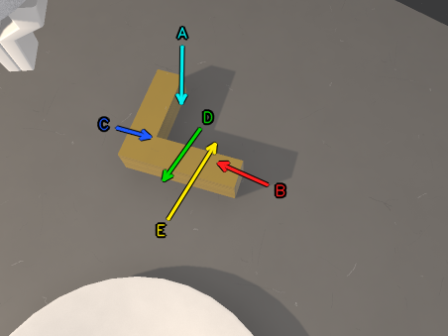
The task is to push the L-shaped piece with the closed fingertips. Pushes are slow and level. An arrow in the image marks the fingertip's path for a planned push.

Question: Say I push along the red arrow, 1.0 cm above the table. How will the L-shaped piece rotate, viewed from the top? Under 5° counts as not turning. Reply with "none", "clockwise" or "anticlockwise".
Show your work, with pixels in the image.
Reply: The push goes from (267, 184) to (219, 163).
In the image, it goes mostly left.
The center of mass is at (173, 142).
The push's line passes through the center of mass.
Pushing left, through the center of mass, slides it with almost no turn.
Answer: none
